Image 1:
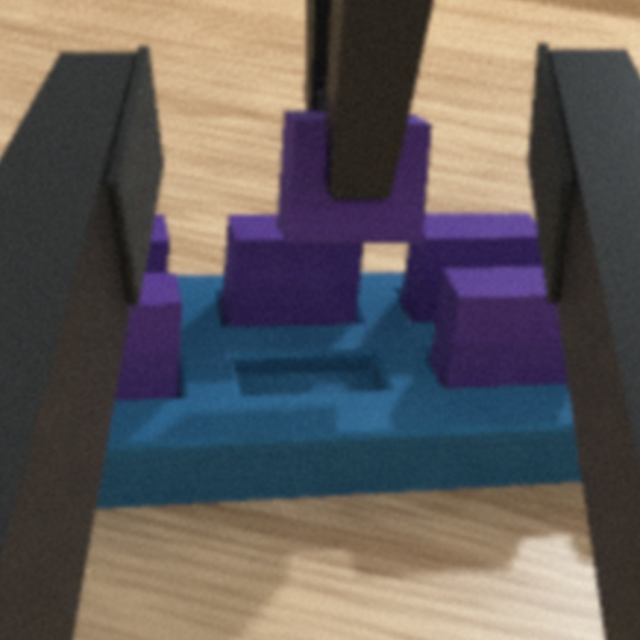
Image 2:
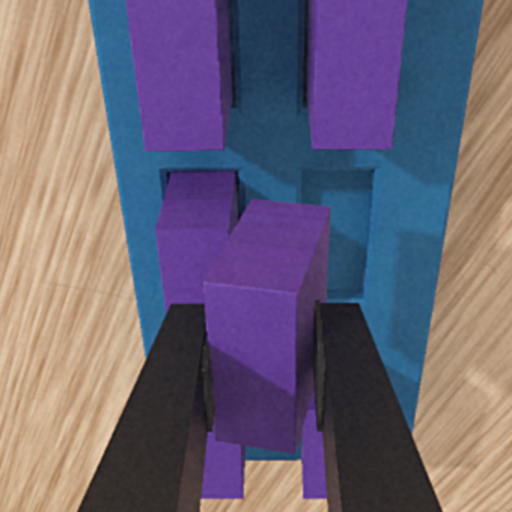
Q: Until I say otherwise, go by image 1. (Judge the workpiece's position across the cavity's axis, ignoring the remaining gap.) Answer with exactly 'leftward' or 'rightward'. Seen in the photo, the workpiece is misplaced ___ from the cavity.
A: rightward
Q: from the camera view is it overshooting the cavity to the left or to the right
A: to the right
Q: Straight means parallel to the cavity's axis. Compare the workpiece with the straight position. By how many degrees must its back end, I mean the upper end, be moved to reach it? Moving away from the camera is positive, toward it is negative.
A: -13°
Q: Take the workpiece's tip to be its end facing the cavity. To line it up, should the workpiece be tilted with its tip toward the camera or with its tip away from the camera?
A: Tilt it 13° with its tip away from the camera.
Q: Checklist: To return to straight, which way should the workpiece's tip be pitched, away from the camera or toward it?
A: The tip should be pitched 13° away from the camera.
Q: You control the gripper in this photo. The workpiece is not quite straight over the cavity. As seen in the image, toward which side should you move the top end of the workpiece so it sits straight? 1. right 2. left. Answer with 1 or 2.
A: 1
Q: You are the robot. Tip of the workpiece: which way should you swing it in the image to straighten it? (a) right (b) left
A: b
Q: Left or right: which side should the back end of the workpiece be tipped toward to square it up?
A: Right
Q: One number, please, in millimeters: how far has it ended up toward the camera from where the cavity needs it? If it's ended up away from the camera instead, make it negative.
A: -12.5 mm
